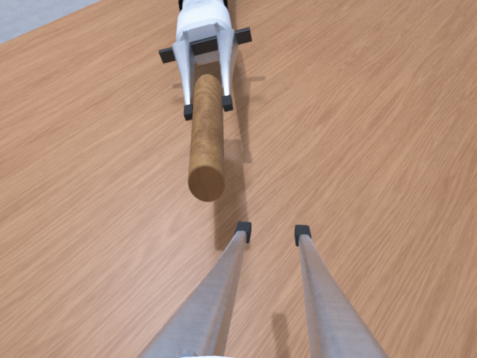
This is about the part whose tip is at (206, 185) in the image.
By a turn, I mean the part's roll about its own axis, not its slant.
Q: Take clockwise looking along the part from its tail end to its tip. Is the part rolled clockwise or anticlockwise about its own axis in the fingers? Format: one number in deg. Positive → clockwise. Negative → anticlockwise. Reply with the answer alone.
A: -11.3
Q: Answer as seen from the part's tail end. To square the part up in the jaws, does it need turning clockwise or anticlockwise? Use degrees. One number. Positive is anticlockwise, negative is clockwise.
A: -11.3
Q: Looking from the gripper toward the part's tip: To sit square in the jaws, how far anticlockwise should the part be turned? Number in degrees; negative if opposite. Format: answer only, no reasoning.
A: -11.3
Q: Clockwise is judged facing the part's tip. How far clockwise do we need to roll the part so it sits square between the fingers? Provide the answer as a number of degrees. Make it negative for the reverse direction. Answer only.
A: -11.3
